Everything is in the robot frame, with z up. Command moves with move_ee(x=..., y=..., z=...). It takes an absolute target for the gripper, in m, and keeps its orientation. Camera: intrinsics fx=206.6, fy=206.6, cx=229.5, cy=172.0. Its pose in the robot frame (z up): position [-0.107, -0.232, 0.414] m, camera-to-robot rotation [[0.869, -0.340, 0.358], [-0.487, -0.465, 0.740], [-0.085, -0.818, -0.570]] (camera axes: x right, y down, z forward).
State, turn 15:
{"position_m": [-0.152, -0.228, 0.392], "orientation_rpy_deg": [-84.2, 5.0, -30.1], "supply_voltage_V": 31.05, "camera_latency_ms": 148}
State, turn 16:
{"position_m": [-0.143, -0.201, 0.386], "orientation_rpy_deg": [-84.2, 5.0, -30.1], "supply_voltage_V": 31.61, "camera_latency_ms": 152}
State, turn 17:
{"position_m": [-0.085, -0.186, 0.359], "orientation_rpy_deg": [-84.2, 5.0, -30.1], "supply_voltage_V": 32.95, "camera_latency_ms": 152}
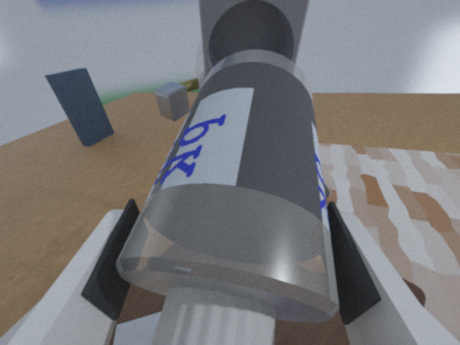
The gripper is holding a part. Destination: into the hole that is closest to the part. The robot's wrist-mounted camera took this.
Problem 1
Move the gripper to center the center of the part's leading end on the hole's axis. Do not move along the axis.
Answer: move_ee(x=-0.082, y=-0.189, z=0.364)
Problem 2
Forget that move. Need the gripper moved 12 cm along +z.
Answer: move_ee(x=-0.085, y=-0.186, z=0.479)
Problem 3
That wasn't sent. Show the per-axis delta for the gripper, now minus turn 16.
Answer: [0.058, 0.015, -0.027]
